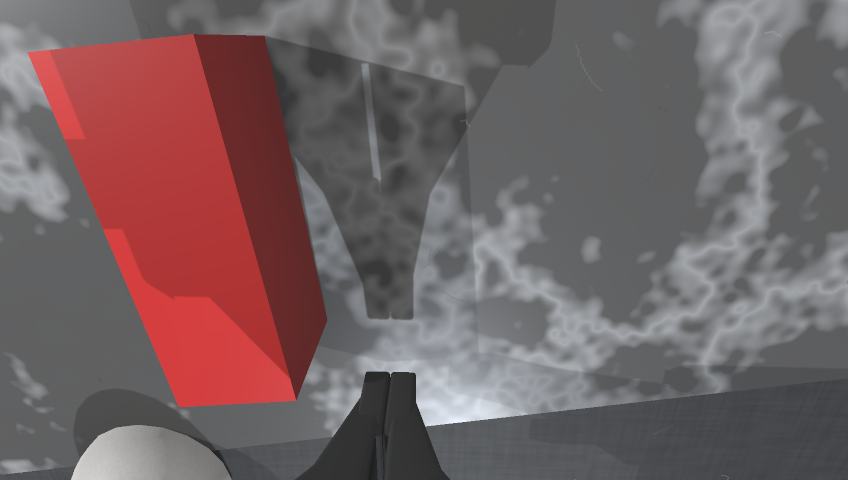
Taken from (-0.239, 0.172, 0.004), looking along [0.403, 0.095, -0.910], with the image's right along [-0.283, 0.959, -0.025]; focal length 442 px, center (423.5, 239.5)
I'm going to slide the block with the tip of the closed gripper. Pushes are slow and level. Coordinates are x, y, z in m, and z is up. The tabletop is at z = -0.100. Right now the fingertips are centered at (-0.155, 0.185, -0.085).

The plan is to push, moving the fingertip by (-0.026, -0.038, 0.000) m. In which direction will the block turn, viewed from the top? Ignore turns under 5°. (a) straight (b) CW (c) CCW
b

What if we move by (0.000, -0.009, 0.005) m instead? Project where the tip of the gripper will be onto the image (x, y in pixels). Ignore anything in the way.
(354, 398)

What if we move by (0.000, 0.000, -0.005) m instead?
(393, 377)

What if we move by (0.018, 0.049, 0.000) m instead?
(540, 477)
